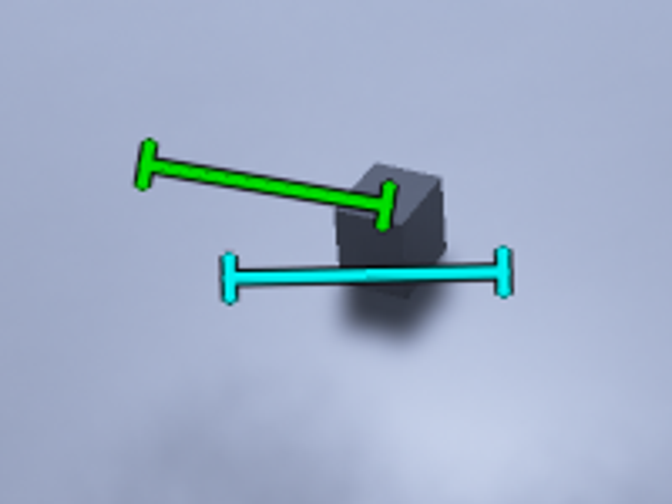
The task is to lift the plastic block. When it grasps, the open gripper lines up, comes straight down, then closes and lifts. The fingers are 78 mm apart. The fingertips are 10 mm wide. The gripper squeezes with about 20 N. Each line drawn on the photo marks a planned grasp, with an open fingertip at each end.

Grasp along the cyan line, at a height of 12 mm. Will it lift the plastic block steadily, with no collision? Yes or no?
No
